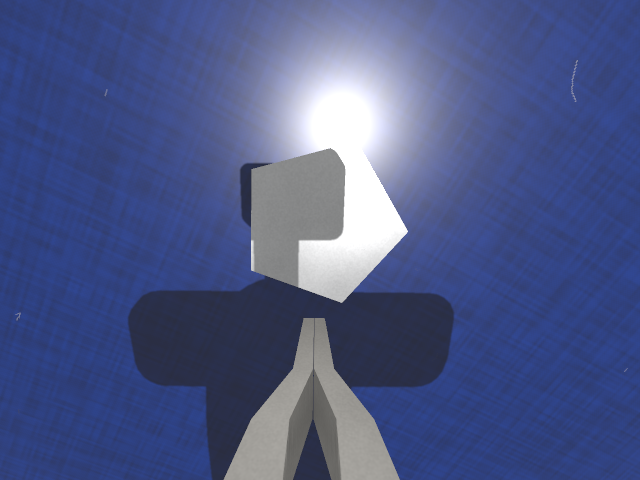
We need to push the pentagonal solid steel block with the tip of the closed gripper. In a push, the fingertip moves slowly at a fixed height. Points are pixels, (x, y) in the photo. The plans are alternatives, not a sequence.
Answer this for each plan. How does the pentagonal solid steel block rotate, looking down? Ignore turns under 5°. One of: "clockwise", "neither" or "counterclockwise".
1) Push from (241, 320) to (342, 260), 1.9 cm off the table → counterclockwise
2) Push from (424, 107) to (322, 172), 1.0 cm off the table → counterclockwise
